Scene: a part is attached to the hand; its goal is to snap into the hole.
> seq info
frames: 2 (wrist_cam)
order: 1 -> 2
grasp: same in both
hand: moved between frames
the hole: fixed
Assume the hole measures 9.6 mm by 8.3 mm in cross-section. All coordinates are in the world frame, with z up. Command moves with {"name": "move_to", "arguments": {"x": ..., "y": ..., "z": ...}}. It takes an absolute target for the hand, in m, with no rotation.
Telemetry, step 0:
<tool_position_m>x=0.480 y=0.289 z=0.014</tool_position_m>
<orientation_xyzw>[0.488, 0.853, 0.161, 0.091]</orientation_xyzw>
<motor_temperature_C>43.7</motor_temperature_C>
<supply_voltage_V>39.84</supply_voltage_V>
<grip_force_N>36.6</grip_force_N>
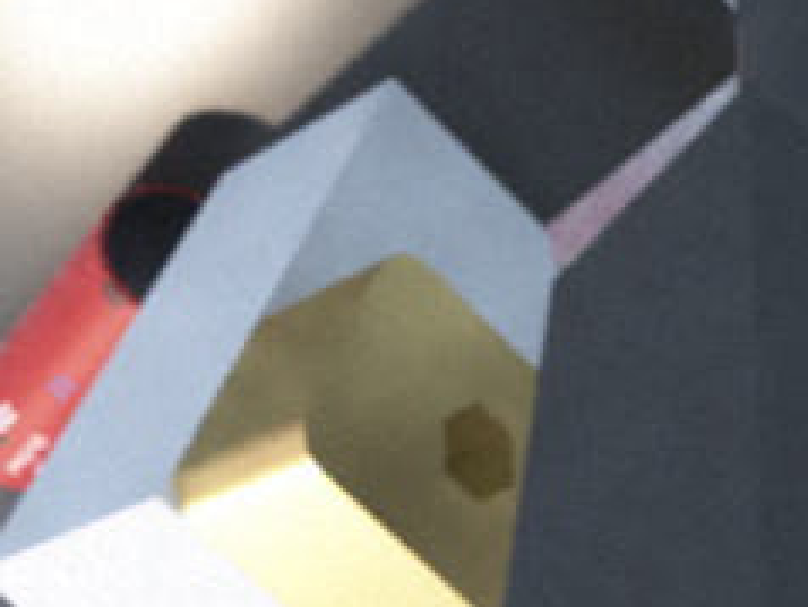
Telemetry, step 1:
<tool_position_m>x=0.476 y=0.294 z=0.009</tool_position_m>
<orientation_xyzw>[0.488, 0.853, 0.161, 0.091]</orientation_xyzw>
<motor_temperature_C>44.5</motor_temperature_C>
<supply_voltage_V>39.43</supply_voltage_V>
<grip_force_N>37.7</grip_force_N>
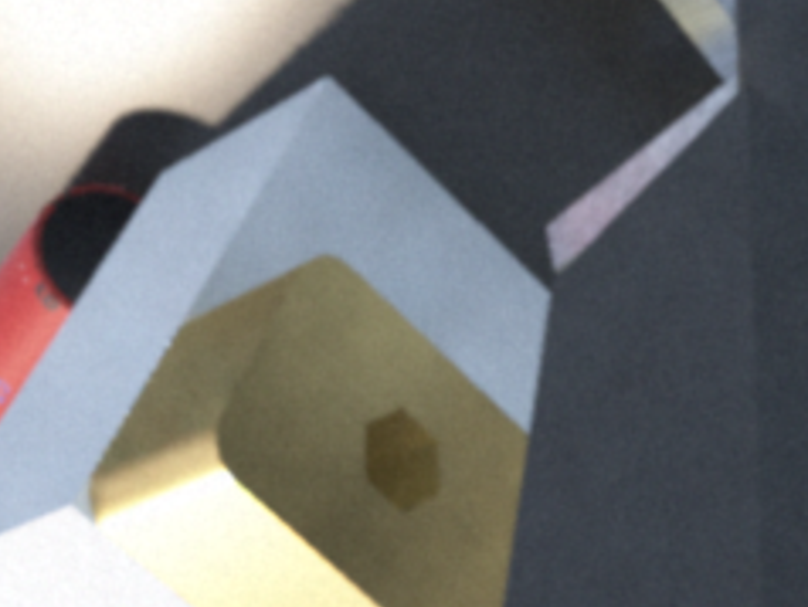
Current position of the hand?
x=0.476 y=0.294 z=0.009
